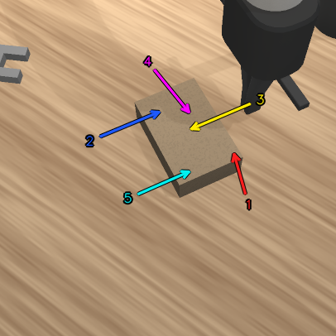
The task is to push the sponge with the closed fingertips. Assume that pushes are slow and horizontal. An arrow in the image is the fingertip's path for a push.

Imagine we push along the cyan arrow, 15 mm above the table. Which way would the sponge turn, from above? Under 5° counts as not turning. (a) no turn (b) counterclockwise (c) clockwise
b

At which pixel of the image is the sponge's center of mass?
(187, 136)
